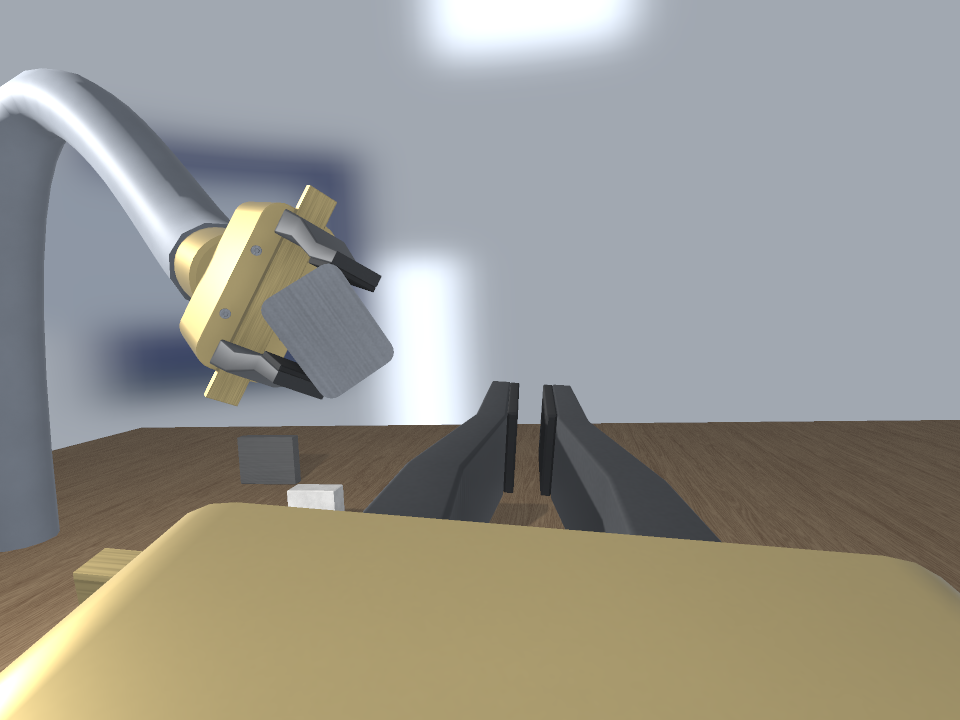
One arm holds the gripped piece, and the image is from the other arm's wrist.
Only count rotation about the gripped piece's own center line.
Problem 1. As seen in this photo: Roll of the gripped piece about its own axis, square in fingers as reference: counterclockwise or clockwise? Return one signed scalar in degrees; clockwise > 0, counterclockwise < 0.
30.3

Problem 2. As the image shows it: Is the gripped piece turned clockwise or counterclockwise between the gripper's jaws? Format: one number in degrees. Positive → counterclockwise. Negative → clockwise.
-30.3
